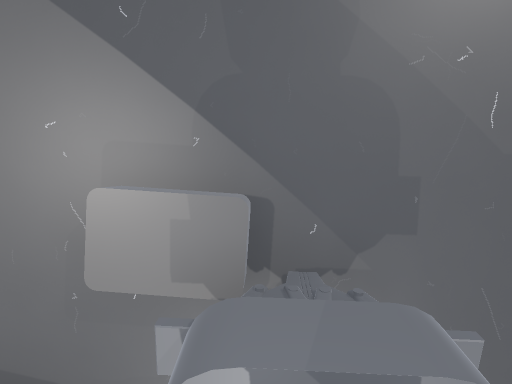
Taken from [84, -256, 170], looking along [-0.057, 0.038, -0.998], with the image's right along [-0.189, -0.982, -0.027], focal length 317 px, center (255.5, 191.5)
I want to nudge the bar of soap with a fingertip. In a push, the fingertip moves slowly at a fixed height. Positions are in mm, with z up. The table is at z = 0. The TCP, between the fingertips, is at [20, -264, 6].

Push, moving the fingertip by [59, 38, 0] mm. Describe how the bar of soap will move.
It slides, and turns counterclockwise by about 25° (seen from above).
